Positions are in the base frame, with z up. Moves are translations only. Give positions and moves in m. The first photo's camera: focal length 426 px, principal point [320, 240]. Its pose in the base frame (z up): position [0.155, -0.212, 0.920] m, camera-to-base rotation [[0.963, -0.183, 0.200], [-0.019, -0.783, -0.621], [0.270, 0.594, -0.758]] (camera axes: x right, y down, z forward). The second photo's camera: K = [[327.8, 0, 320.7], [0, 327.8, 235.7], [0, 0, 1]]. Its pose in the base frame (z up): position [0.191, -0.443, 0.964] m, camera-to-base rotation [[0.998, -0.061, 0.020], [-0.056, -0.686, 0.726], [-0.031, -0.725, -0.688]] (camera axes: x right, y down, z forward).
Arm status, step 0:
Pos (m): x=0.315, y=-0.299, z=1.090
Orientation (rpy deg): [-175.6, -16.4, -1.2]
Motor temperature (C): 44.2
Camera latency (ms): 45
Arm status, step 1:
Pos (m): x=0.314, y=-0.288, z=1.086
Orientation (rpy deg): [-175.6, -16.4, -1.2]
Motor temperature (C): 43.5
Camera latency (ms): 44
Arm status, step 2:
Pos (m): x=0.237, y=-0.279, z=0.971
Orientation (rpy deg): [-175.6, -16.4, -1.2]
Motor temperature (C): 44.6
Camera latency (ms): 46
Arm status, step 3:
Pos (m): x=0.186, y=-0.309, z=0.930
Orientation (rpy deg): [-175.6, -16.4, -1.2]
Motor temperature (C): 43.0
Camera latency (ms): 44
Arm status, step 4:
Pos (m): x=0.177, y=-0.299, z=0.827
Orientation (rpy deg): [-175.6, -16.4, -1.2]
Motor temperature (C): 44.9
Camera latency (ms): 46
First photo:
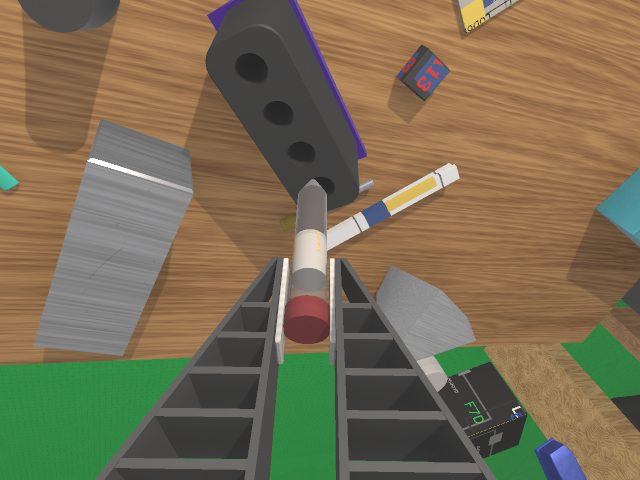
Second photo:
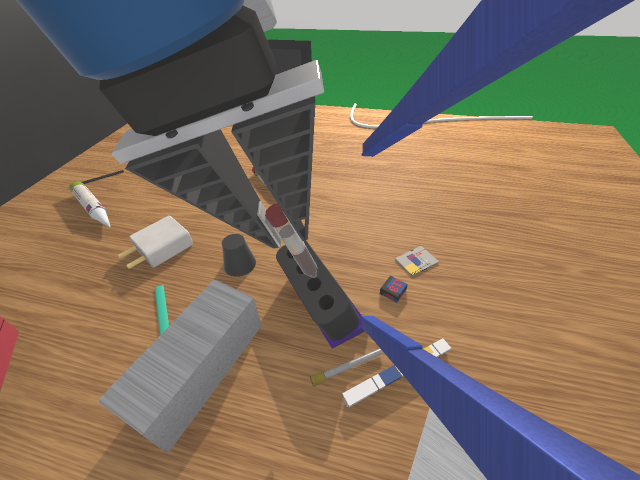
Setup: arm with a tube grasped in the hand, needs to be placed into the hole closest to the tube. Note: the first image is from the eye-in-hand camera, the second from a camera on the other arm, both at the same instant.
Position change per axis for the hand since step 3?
x=-0.009, y=0.010, z=-0.103
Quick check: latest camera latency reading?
46 ms
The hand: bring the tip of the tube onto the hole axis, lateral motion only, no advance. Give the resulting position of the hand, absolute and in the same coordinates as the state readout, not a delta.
x=0.172, y=-0.296, z=0.826
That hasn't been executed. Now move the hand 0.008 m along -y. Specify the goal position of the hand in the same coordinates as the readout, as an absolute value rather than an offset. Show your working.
Now at x=0.177, y=-0.299, z=0.827
Move by x=0.000, y=-0.008, z=0.000
x: 0.177 + 0.000 = 0.177
y: -0.299 - 0.008 = -0.307
z: 0.827 + 0.000 = 0.827
Answer: x=0.177, y=-0.307, z=0.827
